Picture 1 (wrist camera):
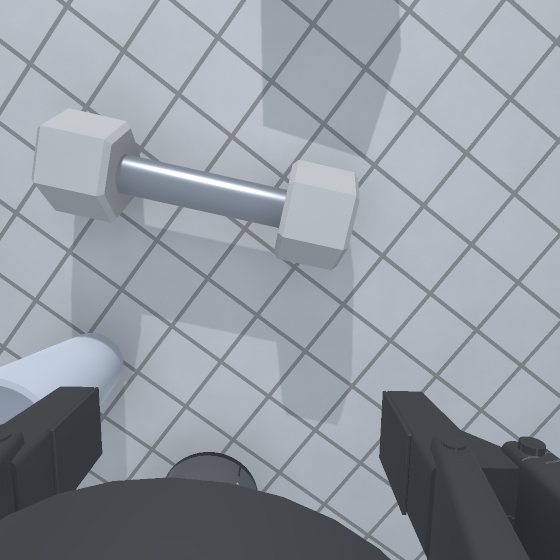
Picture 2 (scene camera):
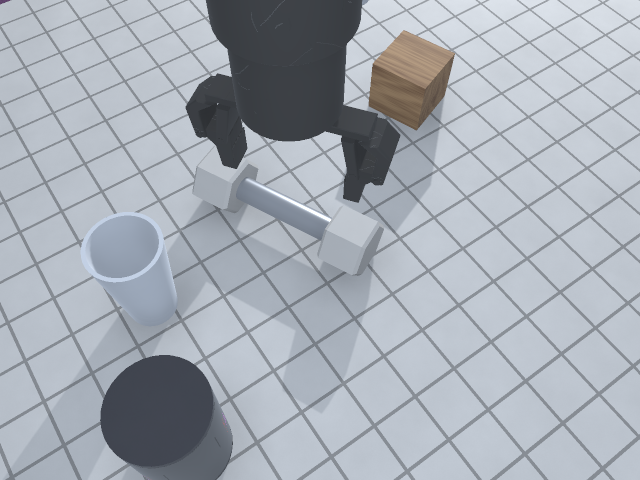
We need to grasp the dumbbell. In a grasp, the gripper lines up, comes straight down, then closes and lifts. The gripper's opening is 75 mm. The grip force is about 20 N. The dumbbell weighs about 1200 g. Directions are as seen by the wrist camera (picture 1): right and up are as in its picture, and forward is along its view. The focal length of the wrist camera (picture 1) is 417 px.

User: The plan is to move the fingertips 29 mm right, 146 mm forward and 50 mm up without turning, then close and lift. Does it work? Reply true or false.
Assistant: false

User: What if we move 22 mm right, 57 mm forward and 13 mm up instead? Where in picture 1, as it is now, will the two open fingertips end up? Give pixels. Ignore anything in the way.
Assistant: (214, 340) and (400, 343)

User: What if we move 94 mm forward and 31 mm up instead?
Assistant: (182, 294) and (334, 296)
